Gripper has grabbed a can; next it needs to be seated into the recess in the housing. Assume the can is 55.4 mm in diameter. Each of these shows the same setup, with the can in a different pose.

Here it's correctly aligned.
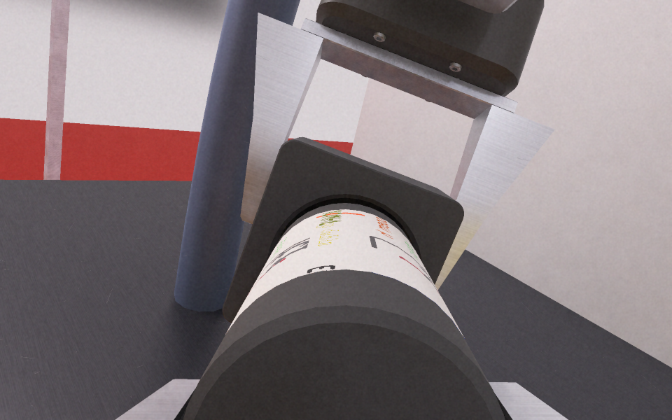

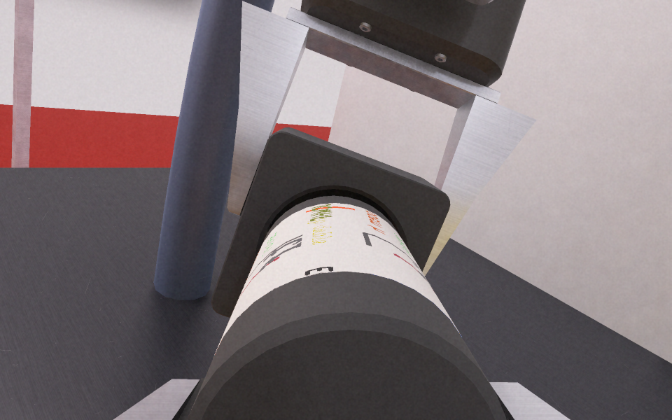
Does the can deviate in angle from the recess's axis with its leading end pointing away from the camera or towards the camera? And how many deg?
0.2° towards
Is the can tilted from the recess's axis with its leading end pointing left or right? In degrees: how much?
0.1° right
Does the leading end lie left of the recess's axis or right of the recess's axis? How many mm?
0 mm

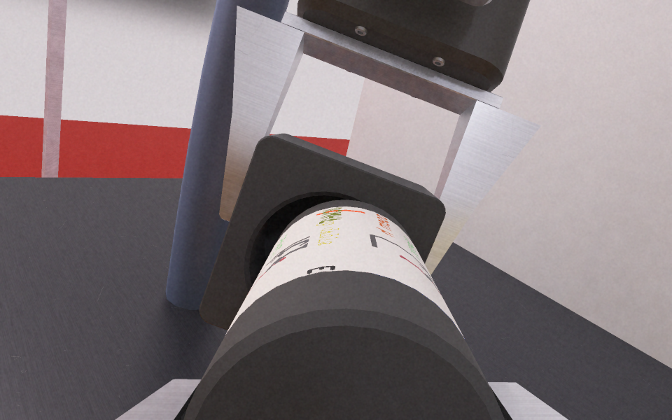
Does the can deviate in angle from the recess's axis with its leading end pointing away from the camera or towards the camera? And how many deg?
0.6° towards
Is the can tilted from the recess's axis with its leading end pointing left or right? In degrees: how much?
0.0°
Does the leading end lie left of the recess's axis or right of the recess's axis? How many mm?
8 mm right

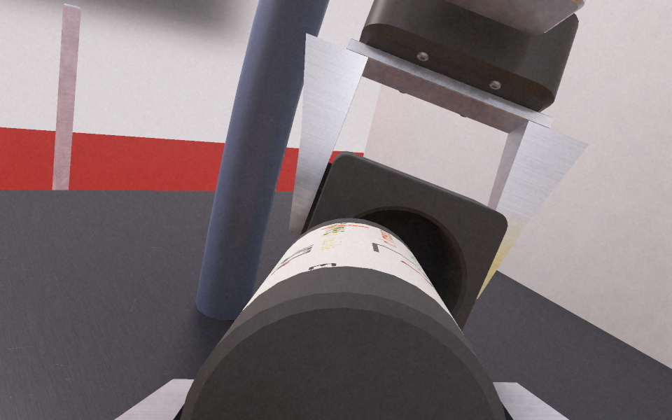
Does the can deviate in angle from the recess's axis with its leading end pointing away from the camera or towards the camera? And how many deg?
3.0° away
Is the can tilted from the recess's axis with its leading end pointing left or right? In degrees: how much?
0.3° right
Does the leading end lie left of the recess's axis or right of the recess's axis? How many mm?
17 mm left

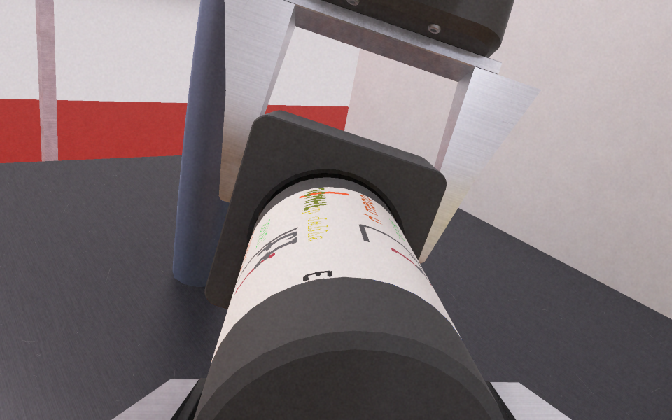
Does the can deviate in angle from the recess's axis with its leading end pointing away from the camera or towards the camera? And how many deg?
2.5° towards
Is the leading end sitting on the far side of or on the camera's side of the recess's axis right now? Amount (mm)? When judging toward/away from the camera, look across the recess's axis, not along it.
0 mm
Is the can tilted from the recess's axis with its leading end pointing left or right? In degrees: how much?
4.2° left

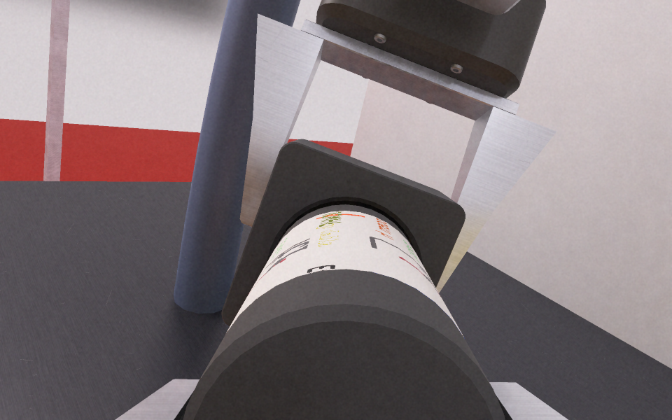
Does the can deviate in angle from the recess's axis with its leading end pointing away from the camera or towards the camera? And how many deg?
0.3° away
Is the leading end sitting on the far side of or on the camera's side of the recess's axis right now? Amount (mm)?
0 mm
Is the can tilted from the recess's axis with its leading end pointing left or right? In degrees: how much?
0.0°
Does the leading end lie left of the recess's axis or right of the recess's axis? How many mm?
0 mm

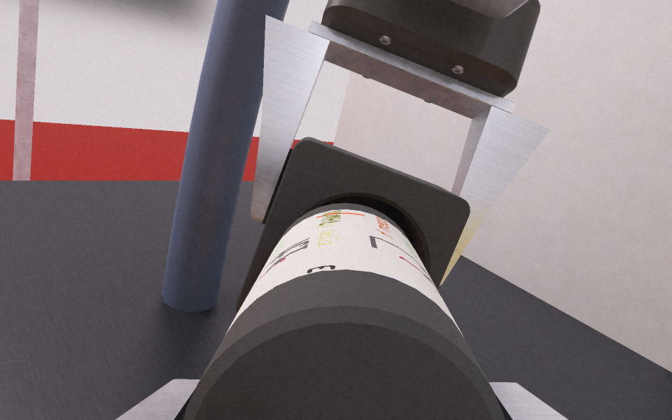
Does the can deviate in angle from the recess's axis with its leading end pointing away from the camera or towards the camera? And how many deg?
0.7° away
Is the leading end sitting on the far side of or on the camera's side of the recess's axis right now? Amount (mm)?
1 mm to the camera's side
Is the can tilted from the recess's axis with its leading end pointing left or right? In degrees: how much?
2.8° right
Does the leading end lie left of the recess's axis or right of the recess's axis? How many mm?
5 mm left
